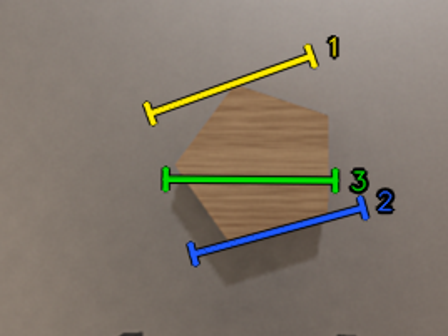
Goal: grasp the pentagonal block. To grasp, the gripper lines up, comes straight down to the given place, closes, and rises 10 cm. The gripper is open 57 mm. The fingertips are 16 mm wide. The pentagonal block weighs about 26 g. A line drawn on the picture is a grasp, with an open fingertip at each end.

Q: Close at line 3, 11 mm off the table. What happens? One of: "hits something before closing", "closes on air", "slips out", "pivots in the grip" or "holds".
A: holds
